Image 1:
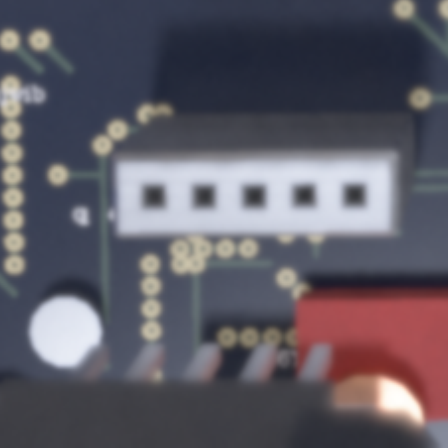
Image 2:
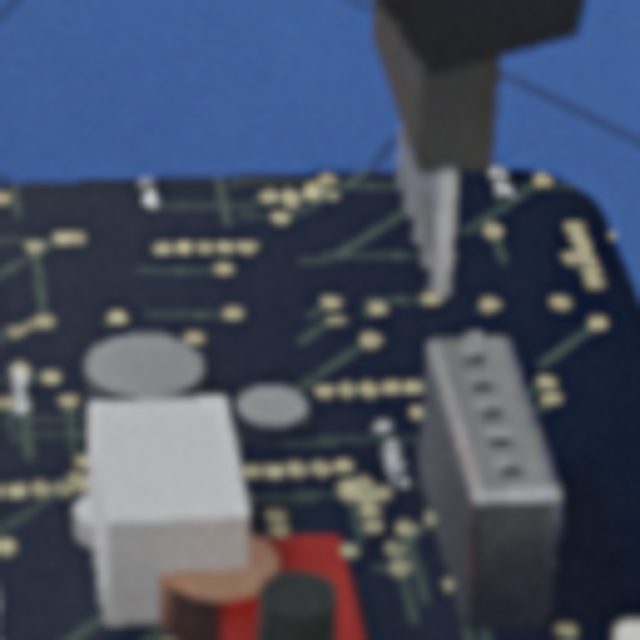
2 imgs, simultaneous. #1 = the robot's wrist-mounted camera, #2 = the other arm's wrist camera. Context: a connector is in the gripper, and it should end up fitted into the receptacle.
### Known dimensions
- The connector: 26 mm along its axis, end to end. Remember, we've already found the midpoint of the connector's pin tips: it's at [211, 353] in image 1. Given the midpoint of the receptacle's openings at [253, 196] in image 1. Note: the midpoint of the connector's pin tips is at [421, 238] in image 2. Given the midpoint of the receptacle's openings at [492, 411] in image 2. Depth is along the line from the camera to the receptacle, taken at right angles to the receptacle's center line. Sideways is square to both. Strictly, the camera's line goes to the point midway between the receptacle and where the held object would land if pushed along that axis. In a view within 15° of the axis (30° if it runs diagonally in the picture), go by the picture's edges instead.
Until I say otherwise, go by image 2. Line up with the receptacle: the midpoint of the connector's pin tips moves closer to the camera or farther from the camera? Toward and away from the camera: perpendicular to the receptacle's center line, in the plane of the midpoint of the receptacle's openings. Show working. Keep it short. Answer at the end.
Image 2: tip at [421, 238], receptacle at [492, 411]
Image 1: tip at [211, 353], receptacle at [253, 196]
Let g be the gap along the axis, d the offset away from image 2's camera, and s the offset to the right in image 2
s ≈ -4.1 mm
In image 2 it looks 8.0 mm out along the axis: 0.84 g + 0.55 d + 0.01 s = 8.0
In image 1 it looks 2.2 mm across the axis (right is positive): -0.94 d - 0.35 s = 2.2
Solving: g = 10.1 mm, d = -0.8 mm
Answer: Farther
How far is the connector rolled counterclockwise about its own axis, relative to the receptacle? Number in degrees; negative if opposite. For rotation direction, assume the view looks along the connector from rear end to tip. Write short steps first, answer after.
Across its tip, its midline runs from [414, 238] to [429, 237]
Matched to the receptacle, that would run from [414, 238] to [429, 237]
So it's rolled about 0°
Answer: 0
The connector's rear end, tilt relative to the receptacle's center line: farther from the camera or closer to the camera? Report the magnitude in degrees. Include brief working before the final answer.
If it were straight, the connector would be seen about 60° from end-on
It's seen about 61° from end-on
Its rear end leans 61 - 60 = 1° farther from the camera, so its tip points closer to the camera
Answer: 1 degree farther
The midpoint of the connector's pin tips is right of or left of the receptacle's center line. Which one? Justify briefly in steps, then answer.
Tip at [421, 238], receptacle at [492, 411]
Gap along the axis ≈ 10.2 mm
Pushed straight in, it lands at [409, 413]
Its miss has a component of 82.8 px left
Scale that way ≈ 19.98 px/mm
Offset = 82.8 / 19.98 = 4.1 mm
Answer: Left
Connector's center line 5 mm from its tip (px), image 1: [184, 397]
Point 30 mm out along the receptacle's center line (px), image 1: [94, 447]
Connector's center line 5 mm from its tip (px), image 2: [427, 146]
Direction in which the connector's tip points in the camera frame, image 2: [-0.02, 0.83, 0.55]
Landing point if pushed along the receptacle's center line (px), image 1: [253, 278]
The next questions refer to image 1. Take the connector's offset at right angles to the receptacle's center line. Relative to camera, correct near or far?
Near
